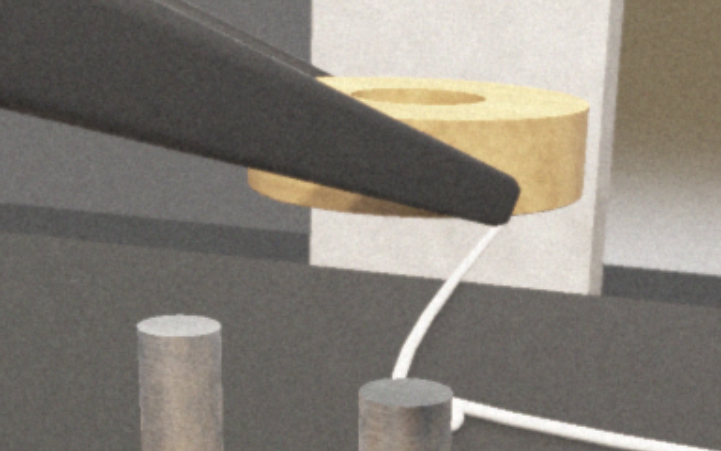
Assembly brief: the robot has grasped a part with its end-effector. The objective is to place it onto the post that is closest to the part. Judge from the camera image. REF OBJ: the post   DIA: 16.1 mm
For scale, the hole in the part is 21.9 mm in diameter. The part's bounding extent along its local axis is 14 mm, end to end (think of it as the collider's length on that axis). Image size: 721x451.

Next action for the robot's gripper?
It's lined up and straight, so slide it straight on.

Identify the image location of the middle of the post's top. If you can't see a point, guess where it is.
(406, 391)

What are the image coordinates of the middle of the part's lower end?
(416, 185)

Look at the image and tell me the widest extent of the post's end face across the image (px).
93 px

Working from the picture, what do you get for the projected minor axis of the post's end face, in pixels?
28 px

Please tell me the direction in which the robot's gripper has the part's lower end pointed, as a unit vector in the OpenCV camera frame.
[-0.04, 0.93, 0.37]

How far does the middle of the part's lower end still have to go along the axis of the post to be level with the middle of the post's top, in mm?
35.0 mm

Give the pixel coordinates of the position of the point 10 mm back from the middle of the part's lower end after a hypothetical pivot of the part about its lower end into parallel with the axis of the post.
(417, 123)

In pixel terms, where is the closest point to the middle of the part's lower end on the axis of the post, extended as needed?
(412, 186)

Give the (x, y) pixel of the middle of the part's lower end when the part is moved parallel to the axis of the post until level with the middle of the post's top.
(409, 390)
